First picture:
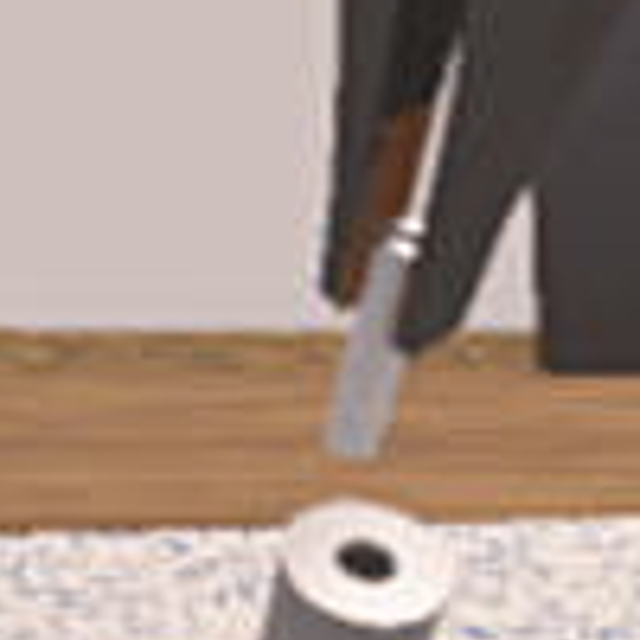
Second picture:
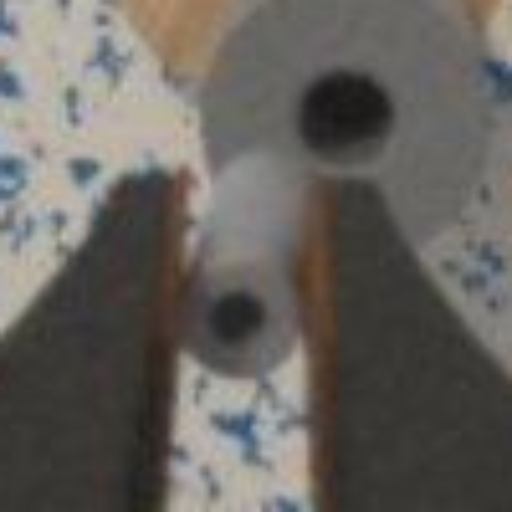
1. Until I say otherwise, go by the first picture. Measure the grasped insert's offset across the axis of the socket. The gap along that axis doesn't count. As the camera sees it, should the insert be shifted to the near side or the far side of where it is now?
the near side
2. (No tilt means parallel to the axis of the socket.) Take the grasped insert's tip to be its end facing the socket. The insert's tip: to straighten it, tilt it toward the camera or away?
Away, by 2°.
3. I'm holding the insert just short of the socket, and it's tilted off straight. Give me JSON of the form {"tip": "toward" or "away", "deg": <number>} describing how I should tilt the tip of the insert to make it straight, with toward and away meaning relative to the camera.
{"tip": "away", "deg": 2}
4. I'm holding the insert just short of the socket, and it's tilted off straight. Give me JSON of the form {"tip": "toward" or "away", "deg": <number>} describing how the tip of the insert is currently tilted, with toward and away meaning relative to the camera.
{"tip": "toward", "deg": 2}
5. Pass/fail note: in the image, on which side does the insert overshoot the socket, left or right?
Left
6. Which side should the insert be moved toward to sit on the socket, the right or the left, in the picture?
right
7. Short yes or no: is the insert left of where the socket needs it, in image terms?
Yes
